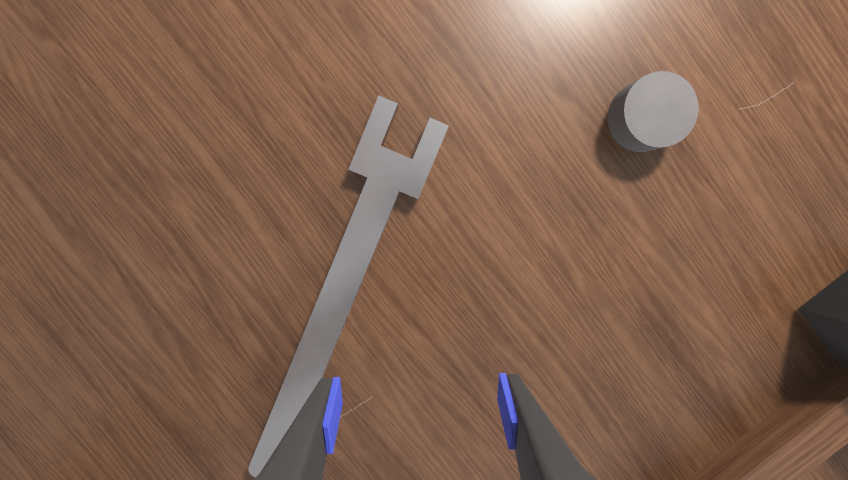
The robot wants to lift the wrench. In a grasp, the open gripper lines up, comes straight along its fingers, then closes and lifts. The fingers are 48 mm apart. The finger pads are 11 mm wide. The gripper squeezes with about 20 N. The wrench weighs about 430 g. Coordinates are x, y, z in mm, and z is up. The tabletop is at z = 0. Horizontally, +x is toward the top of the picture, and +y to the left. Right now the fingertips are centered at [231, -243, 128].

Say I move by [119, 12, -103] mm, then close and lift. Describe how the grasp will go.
The fingers miss it, and close on air.

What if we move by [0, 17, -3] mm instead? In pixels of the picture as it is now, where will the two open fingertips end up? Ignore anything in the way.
[287, 386] and [441, 382]

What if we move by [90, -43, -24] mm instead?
[474, 106] and [612, 104]

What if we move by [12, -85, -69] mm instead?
[552, 302] and [656, 300]

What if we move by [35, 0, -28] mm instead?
[353, 265] and [485, 263]
